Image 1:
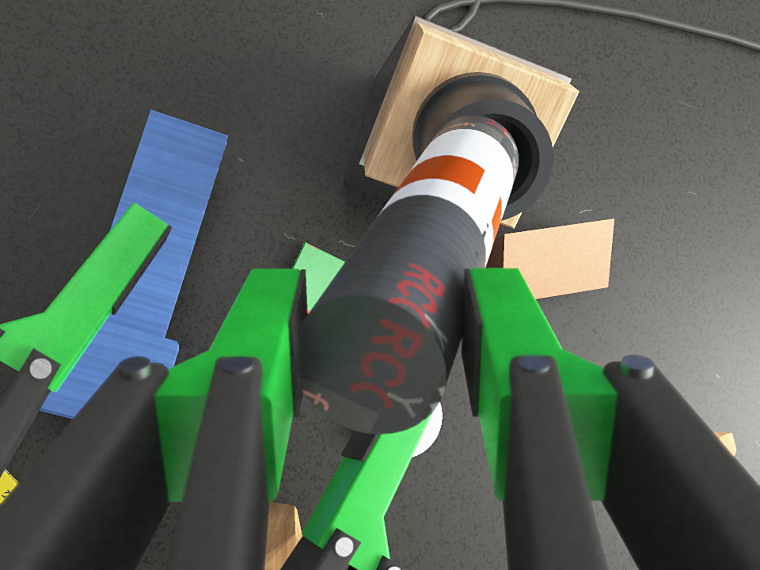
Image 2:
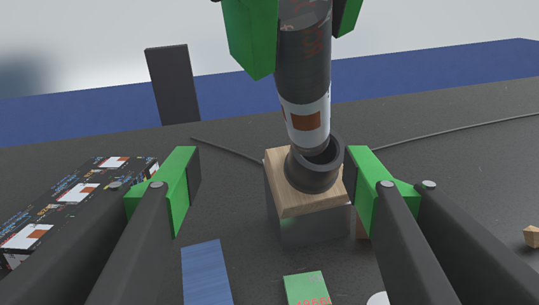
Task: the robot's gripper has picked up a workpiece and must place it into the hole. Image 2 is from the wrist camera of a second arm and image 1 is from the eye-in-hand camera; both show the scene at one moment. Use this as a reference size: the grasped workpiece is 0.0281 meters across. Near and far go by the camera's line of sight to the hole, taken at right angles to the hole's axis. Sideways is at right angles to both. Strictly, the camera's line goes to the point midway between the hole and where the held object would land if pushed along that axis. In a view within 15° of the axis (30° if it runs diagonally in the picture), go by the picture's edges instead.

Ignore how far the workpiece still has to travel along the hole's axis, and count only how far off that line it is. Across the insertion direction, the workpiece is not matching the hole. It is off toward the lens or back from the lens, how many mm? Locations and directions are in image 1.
Toward the lens, 7.9 mm.
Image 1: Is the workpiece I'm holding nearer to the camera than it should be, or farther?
It's nearer than it should be.
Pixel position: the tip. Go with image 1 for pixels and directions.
x=473, y=159
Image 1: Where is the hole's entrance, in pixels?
x=490, y=162
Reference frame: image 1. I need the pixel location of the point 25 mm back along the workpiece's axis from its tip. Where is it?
x=460, y=184
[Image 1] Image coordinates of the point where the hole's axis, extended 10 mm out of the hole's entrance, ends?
x=495, y=171
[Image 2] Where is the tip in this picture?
x=309, y=138
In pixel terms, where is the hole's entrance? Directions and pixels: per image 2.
x=318, y=147
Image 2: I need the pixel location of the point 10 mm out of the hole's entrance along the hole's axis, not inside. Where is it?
x=321, y=139
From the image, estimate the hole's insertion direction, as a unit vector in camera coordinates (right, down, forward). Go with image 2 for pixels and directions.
[-0.07, 0.52, 0.85]
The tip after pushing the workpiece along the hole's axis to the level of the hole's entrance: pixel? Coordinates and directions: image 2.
x=306, y=147
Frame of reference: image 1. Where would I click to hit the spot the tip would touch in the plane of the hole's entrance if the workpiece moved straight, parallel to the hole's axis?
x=467, y=149
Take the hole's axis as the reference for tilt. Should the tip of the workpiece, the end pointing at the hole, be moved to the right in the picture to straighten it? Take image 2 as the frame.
No
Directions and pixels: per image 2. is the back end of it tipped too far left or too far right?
left
